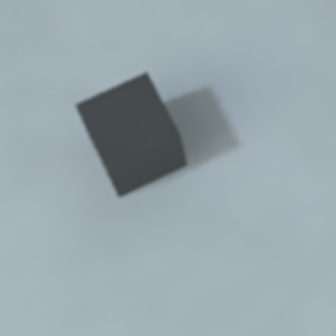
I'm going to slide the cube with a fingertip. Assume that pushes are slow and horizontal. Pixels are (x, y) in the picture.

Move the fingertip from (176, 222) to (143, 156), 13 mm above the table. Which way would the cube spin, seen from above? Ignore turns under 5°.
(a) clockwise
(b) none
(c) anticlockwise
b

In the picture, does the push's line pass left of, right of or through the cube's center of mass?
Through it

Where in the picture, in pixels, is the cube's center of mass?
(132, 135)

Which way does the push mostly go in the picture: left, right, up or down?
up
